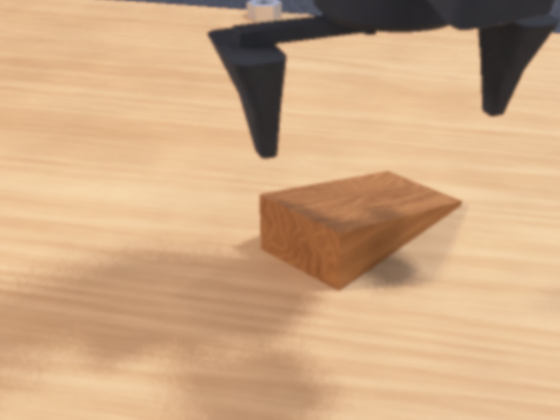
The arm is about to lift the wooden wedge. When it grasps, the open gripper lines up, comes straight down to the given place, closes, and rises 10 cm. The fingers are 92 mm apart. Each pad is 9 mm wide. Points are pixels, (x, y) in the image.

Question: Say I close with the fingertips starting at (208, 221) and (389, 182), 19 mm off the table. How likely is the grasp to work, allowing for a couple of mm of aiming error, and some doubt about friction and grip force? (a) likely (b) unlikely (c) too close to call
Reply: b
